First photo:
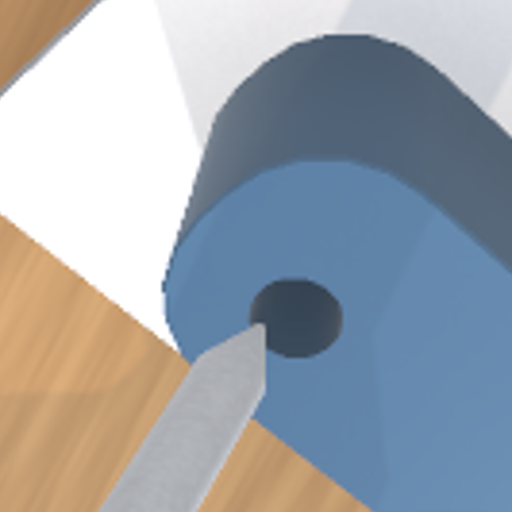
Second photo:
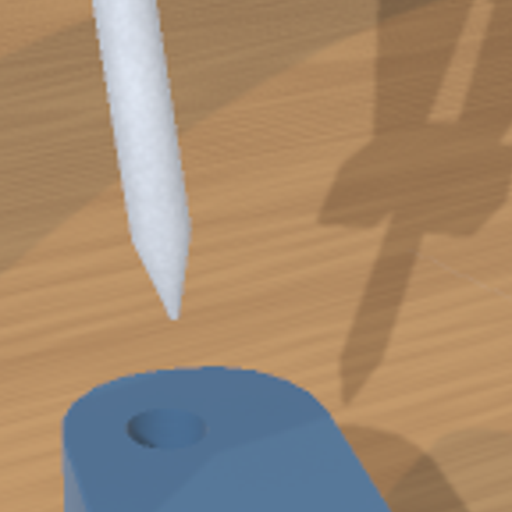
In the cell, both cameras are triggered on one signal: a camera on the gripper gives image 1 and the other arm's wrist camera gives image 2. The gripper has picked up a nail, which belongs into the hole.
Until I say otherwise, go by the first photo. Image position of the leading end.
(260, 328)

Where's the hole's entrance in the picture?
(296, 318)

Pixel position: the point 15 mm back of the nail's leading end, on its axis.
(205, 417)

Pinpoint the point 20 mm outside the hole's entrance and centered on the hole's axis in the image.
(273, 433)

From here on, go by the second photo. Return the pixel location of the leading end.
(174, 317)

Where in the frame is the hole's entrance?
(166, 428)

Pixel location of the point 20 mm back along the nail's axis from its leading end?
(144, 127)

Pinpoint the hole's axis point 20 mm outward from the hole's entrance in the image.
(166, 247)

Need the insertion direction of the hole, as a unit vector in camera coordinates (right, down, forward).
[0.04, 0.91, 0.42]

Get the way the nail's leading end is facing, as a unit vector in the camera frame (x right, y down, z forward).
[0.18, 0.93, 0.32]

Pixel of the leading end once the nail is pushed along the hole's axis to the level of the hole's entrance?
(174, 405)

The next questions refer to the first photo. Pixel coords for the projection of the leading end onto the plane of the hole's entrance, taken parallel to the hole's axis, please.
(272, 274)

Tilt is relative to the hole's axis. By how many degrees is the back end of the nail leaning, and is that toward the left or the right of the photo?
10°, toward the left.

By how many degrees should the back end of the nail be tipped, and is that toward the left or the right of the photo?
10°, toward the right.

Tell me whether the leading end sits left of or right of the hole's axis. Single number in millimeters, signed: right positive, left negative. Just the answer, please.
-2.8

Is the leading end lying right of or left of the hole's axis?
Left

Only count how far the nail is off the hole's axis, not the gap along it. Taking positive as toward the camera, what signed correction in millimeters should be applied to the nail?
-3.9 mm

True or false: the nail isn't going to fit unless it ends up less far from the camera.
False
